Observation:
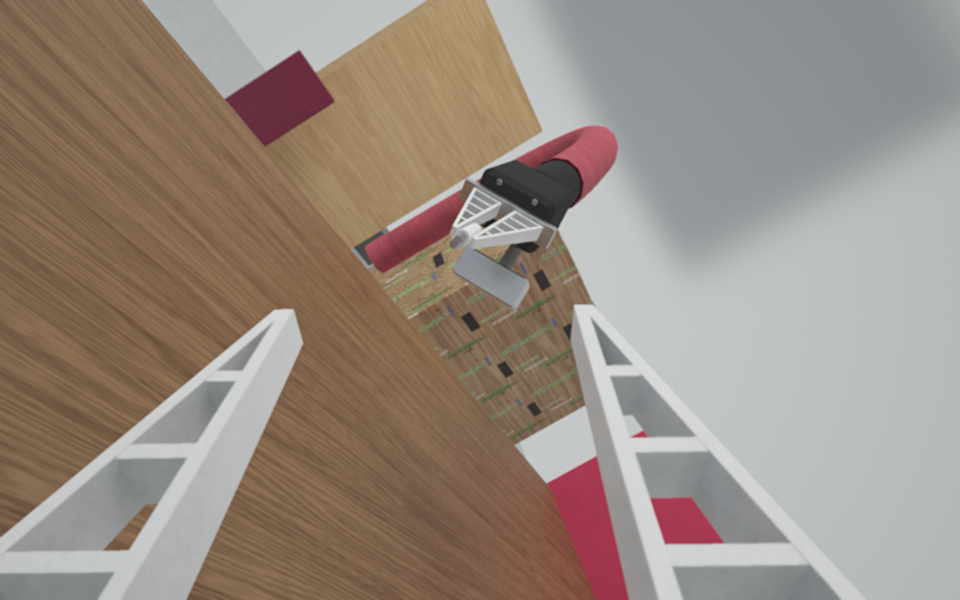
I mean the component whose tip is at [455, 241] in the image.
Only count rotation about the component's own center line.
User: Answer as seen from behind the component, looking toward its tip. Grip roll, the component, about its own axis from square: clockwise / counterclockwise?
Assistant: Counterclockwise
